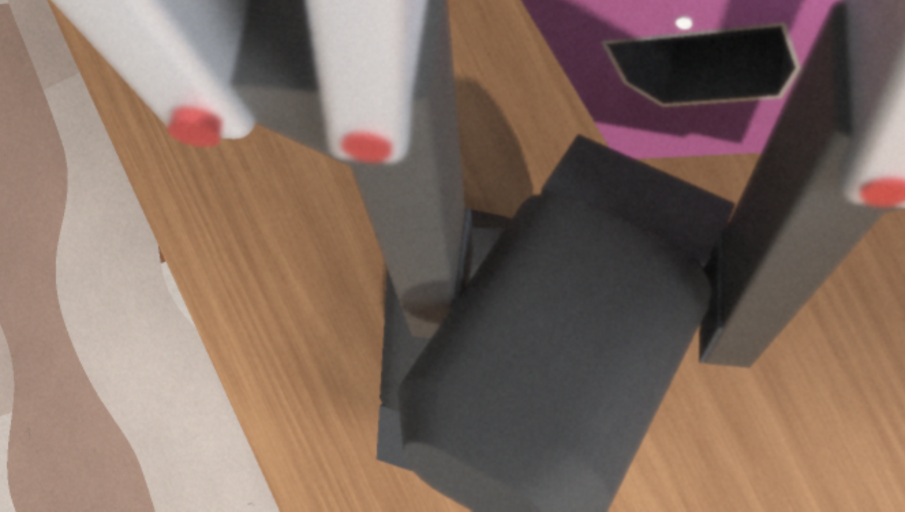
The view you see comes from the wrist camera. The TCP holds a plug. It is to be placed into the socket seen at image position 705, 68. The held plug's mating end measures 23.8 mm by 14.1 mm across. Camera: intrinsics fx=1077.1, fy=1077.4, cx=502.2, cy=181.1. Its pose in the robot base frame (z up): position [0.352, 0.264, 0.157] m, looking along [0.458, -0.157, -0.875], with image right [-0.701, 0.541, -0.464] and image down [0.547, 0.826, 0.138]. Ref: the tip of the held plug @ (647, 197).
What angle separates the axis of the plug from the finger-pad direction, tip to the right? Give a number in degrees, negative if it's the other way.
+23
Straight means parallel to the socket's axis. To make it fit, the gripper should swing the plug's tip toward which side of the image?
Left
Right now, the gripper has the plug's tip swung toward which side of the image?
Right
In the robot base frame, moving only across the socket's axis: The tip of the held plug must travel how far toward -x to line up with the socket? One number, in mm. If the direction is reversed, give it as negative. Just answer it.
+11.4
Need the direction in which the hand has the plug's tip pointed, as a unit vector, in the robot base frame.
[-0.44, -0.39, -0.81]
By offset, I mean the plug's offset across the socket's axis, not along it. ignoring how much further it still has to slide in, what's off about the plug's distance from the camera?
it's too far
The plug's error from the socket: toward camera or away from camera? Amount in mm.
Away from camera, 12.9 mm.
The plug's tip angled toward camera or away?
away
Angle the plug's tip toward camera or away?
toward
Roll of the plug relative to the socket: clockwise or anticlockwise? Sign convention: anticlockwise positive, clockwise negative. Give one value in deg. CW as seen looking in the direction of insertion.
-26
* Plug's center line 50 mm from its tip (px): (477, 490)
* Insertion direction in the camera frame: [0.23, -0.84, 0.49]
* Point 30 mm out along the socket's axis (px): (672, 258)
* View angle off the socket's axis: 53 deg
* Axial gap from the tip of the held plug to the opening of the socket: 14.5 mm
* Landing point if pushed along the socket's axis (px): (663, 115)
